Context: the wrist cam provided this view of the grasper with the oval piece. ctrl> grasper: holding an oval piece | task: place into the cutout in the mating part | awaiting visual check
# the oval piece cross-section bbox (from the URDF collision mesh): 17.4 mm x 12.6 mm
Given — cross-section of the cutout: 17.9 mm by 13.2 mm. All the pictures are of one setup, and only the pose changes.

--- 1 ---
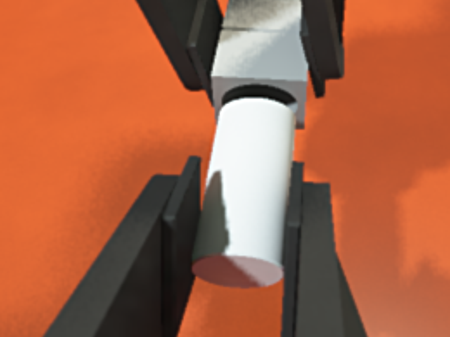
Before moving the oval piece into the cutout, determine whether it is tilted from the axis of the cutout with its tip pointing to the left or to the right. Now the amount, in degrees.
0°
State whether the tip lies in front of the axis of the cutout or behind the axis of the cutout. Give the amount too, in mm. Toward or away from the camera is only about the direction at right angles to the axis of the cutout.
0 mm
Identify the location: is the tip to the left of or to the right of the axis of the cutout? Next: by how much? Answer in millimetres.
0 mm
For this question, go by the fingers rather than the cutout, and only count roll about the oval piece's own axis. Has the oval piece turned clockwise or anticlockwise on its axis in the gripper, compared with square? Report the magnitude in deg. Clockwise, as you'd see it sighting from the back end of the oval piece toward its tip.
0°
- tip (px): [258, 116]
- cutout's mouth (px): [259, 103]
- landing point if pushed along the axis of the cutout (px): [259, 103]

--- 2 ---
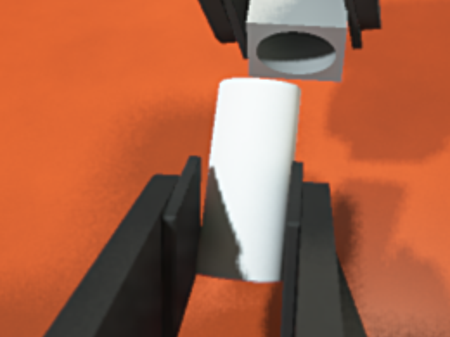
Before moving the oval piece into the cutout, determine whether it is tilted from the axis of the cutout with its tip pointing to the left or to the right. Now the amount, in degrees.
0°
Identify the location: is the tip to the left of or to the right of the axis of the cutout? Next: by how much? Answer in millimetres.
7 mm left
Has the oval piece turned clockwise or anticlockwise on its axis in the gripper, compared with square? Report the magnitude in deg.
12° anticlockwise
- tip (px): [260, 85]
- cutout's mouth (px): [296, 53]
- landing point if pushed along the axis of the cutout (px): [265, 51]

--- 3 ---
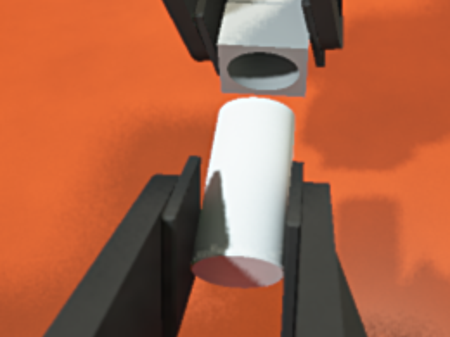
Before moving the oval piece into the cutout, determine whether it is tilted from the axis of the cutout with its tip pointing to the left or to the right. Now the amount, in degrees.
0°
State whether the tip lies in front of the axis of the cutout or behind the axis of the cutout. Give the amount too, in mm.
0 mm
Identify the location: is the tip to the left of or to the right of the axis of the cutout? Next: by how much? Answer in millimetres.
0 mm
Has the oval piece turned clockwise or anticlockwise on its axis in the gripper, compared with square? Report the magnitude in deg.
0°
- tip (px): [257, 115]
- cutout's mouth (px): [263, 71]
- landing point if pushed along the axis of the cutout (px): [263, 72]

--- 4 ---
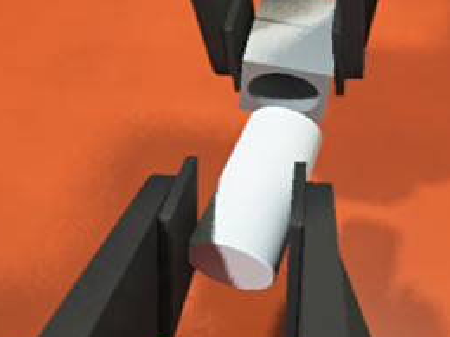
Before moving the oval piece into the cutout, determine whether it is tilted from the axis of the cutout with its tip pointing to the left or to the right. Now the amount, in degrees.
9° right
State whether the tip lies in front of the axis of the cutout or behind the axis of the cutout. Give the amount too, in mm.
0 mm
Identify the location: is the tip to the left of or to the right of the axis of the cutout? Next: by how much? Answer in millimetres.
2 mm right
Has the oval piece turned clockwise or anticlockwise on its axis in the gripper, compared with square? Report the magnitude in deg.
6° clockwise
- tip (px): [286, 128]
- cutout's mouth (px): [283, 93]
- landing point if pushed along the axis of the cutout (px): [292, 94]

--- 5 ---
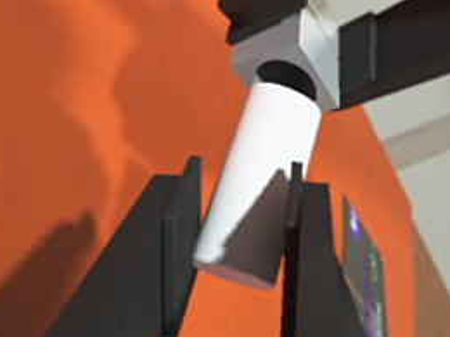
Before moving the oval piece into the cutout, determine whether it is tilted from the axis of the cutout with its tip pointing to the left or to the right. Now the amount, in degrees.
11° right
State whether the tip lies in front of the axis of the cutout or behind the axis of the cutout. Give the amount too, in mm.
0 mm
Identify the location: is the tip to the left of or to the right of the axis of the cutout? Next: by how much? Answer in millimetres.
0 mm
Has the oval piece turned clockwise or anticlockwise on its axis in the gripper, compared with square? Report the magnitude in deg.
28° clockwise
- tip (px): [284, 100]
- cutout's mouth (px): [285, 87]
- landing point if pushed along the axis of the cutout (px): [286, 87]

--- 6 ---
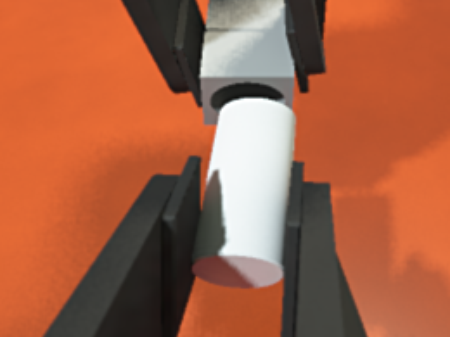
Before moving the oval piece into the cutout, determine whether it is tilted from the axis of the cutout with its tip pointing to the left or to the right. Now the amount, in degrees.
5° right
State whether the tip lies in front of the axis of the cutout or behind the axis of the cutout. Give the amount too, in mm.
2 mm in front
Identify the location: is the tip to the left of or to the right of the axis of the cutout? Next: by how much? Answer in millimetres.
2 mm right
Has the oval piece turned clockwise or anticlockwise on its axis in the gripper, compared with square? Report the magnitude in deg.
0°
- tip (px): [258, 116]
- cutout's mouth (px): [247, 101]
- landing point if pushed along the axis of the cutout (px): [258, 95]

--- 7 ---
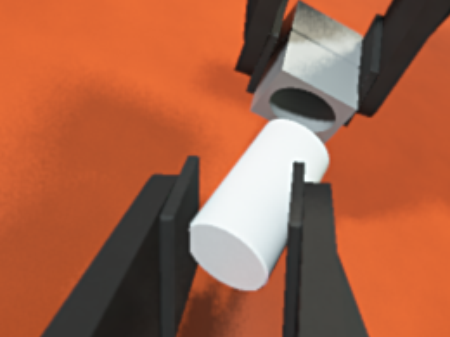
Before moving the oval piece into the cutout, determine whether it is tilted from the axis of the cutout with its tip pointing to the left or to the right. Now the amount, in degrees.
14° right
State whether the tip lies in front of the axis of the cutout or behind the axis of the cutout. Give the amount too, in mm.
0 mm
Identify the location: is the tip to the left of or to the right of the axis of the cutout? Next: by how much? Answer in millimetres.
0 mm
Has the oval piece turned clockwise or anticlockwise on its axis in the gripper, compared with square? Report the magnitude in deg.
30° clockwise
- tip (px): [296, 146]
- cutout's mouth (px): [302, 110]
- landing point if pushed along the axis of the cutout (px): [302, 110]
